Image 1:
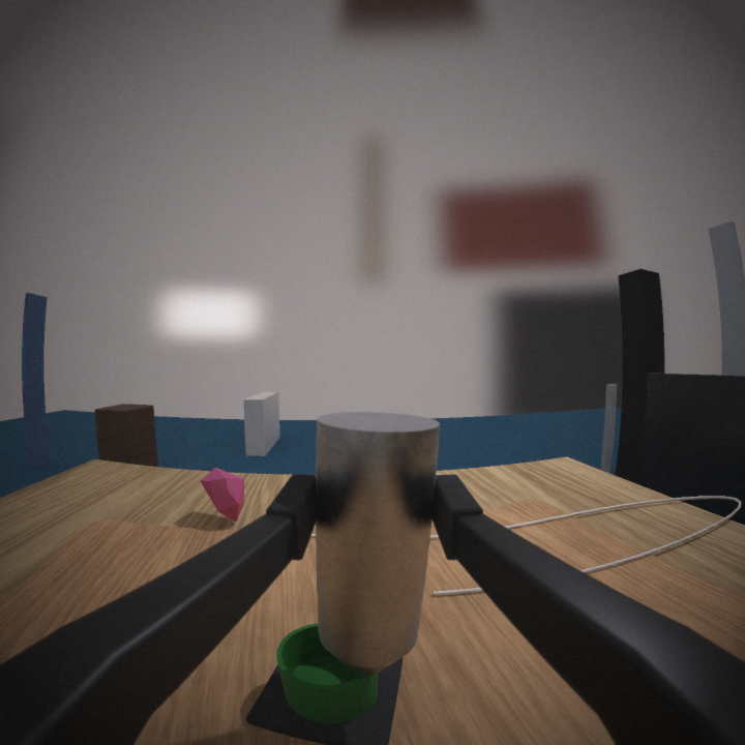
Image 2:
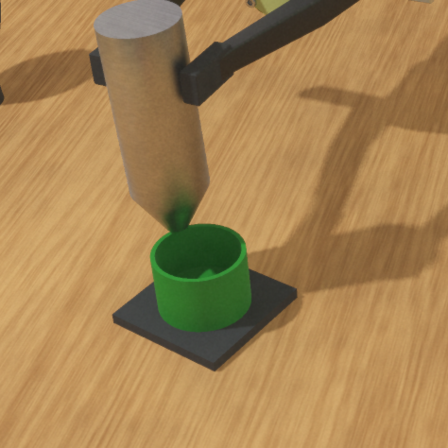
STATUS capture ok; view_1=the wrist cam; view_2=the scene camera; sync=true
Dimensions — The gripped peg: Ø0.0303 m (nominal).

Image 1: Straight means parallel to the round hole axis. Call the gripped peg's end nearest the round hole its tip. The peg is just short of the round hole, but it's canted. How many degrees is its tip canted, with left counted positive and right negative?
+2.4°
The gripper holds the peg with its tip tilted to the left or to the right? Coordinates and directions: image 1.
The tip is tilted to the left.
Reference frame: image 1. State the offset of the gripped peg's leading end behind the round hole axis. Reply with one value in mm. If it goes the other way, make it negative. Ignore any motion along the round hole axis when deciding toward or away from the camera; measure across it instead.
-10.1
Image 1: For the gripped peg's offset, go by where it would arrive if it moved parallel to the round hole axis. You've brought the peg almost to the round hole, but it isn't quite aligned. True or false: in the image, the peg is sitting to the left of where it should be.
False
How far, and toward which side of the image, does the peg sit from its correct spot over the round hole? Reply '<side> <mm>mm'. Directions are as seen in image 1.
right 13.1mm
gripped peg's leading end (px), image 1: (366, 666)
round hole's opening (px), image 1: (327, 652)
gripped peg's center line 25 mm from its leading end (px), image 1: (368, 616)
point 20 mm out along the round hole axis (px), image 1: (323, 614)
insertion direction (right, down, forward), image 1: [0.00, 1.00, 0.00]
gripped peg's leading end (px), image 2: (177, 225)
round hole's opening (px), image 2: (198, 251)
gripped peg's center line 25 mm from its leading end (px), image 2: (166, 169)
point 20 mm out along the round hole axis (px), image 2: (192, 207)
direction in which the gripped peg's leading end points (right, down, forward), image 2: [0.11, 0.80, 0.59]
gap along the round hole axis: 2.4 mm
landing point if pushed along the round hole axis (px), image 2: (178, 230)
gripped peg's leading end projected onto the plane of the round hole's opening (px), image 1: (366, 671)
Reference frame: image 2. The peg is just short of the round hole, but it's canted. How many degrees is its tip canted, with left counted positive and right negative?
-2.1°
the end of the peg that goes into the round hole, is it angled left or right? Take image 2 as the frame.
right
